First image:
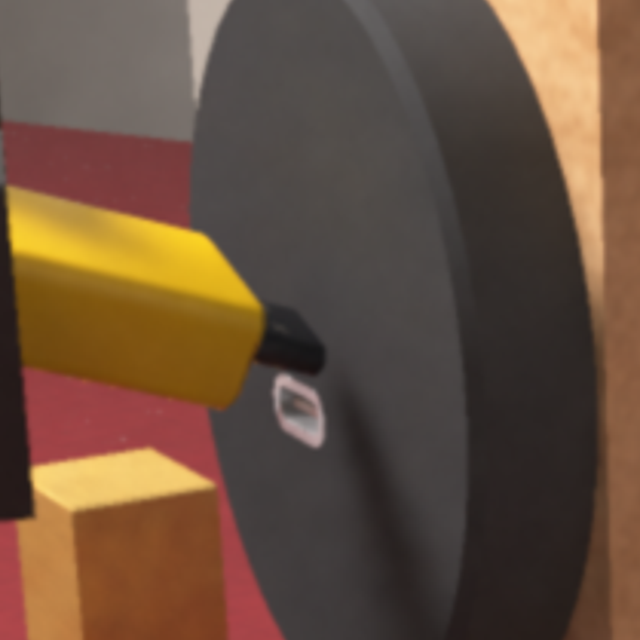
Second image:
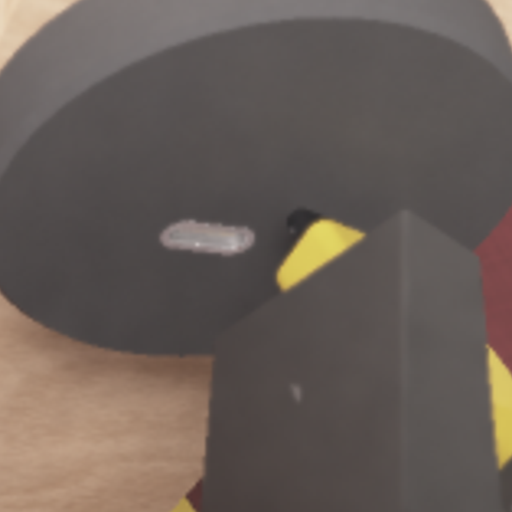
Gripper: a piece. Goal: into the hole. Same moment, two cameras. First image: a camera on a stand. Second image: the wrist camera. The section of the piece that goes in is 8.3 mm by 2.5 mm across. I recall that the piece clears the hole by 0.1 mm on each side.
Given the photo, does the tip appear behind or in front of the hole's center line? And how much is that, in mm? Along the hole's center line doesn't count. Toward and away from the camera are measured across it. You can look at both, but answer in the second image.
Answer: In front, 0.7 mm

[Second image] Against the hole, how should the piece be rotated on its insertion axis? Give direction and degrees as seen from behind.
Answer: Anticlockwise 15°

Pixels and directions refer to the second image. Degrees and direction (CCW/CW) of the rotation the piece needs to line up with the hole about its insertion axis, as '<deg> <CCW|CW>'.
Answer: 15 CCW

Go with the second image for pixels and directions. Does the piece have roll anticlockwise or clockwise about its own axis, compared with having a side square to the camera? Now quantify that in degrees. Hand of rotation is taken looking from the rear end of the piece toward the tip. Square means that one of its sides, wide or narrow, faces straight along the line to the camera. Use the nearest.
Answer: Anticlockwise, 24°

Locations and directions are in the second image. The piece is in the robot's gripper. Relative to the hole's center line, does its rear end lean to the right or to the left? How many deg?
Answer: Right, 14°

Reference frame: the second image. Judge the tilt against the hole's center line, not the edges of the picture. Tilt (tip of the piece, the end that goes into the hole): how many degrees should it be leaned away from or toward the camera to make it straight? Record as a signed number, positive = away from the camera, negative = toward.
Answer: -14°

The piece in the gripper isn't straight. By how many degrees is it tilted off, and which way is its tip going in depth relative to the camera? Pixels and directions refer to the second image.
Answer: 14°, tip away from the camera
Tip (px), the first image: (306, 342)
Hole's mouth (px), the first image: (299, 410)
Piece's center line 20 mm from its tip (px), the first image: (48, 282)
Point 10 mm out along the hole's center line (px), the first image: (173, 428)
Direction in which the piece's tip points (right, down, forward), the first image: [0.86, 0.15, 0.49]
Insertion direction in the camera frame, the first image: [0.92, -0.17, 0.36]
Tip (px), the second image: (318, 225)
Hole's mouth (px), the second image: (208, 237)
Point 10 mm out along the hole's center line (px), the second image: (227, 323)
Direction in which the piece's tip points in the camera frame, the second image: [-0.48, -0.62, 0.62]
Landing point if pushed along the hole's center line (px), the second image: (313, 207)
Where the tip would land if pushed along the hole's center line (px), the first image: (335, 339)

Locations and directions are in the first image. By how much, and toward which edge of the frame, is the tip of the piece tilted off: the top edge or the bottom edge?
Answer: 18° toward the bottom edge

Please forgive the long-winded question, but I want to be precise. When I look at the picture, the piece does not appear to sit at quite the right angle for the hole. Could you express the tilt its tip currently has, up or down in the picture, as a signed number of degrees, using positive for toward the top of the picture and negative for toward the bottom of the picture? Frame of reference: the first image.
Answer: -18°
